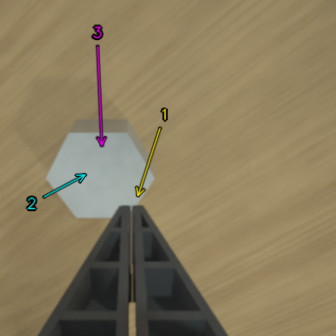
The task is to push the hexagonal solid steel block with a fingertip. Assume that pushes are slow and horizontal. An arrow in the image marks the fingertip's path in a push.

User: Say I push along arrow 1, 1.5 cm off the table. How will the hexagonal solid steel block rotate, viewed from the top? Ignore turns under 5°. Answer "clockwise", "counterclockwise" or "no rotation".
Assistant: clockwise

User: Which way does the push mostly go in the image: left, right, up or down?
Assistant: down

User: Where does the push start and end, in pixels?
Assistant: From (160, 128) to (137, 195)
